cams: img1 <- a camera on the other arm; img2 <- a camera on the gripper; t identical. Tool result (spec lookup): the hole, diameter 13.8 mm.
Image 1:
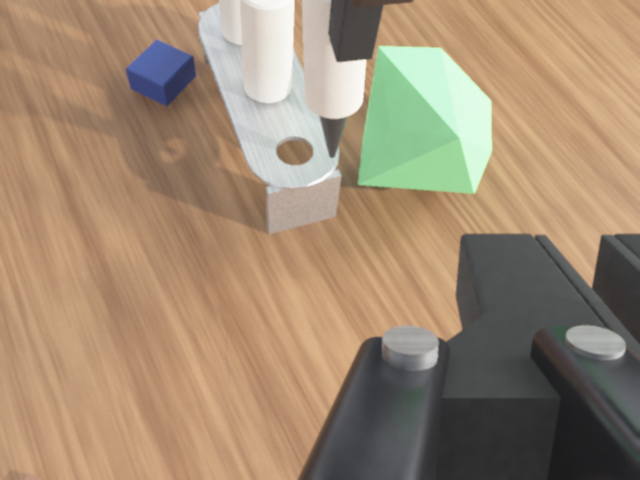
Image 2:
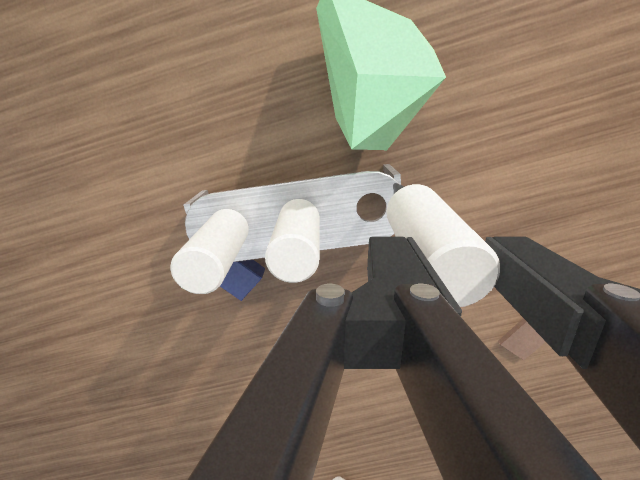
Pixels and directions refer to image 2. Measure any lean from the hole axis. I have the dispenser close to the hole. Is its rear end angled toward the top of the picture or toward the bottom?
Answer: Bottom
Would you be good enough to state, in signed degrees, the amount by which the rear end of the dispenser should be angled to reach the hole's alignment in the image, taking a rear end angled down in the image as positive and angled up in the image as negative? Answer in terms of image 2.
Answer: -3°
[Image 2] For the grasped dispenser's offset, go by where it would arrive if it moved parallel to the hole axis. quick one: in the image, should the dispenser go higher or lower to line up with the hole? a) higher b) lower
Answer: b
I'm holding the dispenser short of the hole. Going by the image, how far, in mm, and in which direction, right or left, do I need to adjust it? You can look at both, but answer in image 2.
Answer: 8.8 mm, left
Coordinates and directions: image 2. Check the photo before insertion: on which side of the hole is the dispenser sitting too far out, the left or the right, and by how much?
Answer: The right, 8.8 mm
